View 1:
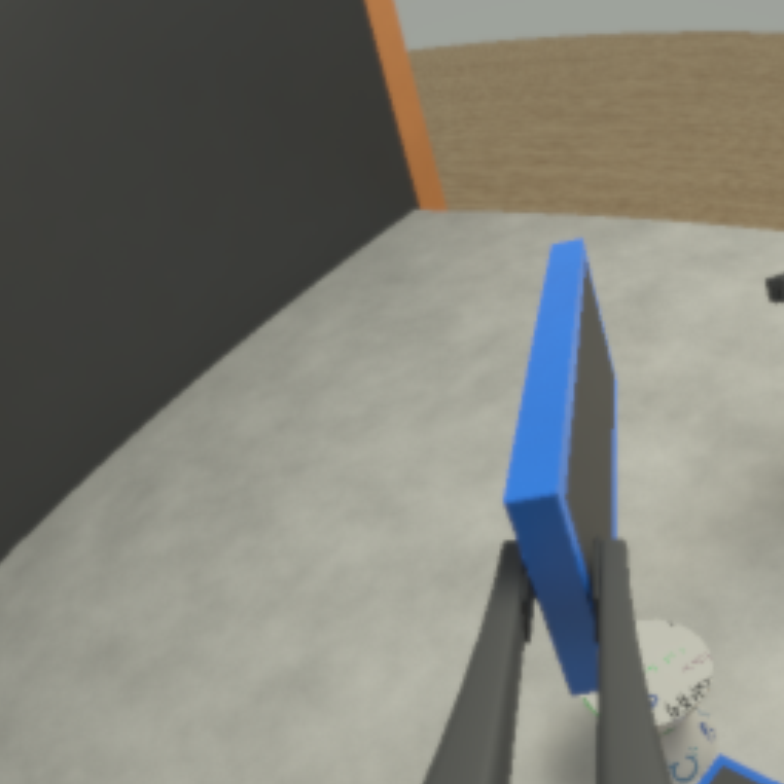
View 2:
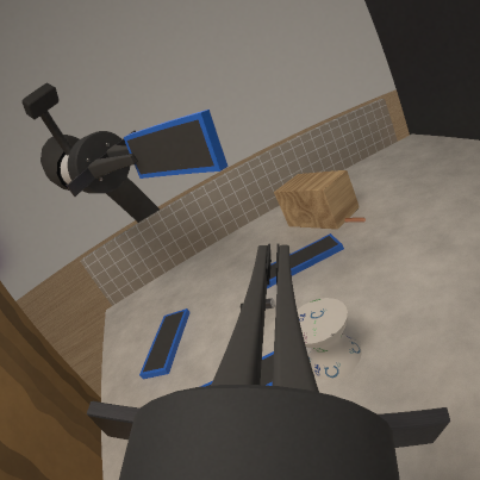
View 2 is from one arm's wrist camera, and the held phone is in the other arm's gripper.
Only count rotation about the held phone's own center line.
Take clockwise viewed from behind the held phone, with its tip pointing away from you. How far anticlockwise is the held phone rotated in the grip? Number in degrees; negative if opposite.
11
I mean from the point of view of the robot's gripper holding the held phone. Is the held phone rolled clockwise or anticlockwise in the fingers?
anticlockwise
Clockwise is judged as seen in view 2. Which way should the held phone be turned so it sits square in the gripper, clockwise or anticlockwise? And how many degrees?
11 degrees anticlockwise
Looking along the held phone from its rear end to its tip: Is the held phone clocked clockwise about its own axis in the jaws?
no
